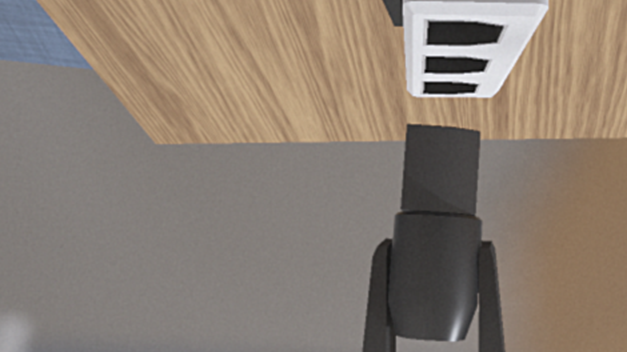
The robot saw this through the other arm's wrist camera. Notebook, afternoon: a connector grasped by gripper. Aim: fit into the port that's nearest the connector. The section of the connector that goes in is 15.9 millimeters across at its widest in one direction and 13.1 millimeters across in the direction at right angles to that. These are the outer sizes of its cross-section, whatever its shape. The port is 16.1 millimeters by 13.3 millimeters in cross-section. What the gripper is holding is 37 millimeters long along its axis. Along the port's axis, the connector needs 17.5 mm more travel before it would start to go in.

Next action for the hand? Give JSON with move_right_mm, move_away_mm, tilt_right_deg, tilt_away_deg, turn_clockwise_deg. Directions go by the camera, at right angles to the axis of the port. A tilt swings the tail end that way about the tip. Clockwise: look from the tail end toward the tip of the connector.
{"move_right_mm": 3.6, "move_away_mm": -4.7, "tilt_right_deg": 4, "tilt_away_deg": 3, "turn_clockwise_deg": 3}
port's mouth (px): (463, 33)
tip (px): (444, 133)
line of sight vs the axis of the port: 74 degrees
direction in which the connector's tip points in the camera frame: [0.06, -0.99, 0.11]
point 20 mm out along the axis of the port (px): (464, 144)
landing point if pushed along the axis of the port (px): (444, 40)
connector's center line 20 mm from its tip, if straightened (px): (444, 241)
